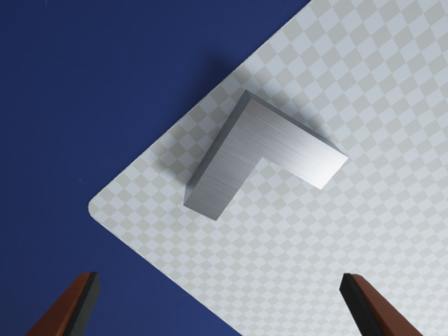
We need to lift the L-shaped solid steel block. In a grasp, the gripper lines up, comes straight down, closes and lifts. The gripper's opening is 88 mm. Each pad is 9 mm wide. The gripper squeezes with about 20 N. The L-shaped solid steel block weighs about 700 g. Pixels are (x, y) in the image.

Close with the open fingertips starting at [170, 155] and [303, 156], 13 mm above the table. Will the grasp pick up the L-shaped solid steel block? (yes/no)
no
